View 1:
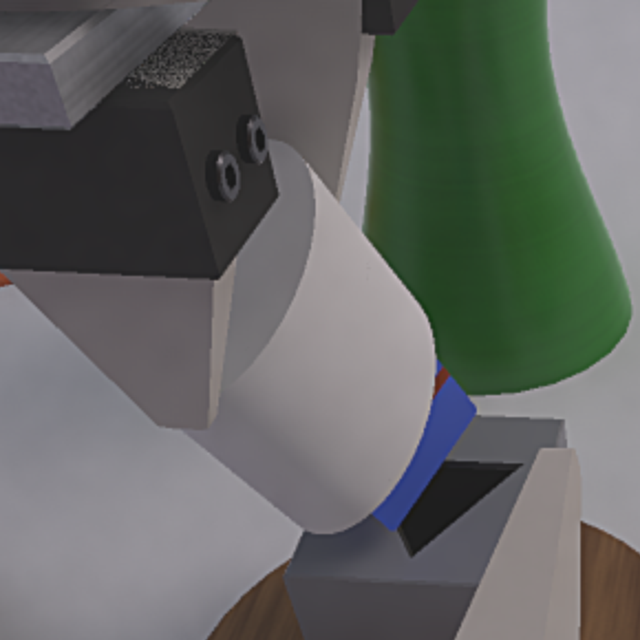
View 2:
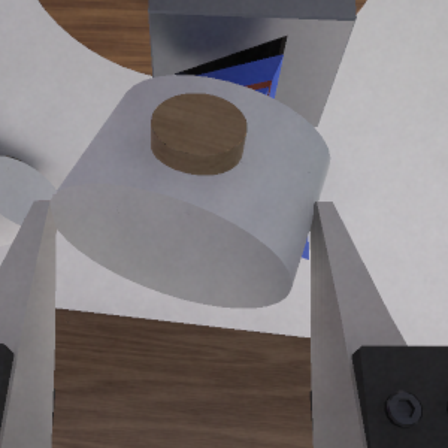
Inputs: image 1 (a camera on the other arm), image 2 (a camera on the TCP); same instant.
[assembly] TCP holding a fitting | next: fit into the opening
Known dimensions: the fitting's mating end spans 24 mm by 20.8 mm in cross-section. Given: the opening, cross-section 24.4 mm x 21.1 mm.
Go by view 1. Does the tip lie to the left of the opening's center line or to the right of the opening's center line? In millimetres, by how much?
3.0 mm left
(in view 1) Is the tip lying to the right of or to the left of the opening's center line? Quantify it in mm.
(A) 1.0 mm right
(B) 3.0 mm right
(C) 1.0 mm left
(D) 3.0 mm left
D
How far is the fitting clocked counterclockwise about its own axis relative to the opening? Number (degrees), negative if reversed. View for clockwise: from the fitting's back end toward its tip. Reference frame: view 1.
0
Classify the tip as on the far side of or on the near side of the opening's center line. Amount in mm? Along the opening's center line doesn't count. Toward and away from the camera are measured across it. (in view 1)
1.0 mm to the far side
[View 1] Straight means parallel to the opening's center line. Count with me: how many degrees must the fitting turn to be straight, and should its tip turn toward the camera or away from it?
11 degrees, toward the camera.
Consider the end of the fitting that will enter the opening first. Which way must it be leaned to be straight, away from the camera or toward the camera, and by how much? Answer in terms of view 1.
Toward the camera, 11°
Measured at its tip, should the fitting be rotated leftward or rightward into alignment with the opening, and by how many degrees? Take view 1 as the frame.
Leftward, 21°
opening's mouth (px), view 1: (433,491)
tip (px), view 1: (406,458)
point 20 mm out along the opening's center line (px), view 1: (412,393)
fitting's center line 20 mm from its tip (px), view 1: (337,387)
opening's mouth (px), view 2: (243,76)
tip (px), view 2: (243,93)
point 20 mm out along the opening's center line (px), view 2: (241,152)
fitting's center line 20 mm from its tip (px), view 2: (214,150)
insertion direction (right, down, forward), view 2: [0.05, -0.92, 0.38]
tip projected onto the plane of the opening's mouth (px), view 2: (244,67)
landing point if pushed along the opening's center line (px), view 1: (414,490)
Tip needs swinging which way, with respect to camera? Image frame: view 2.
Toward the camera.
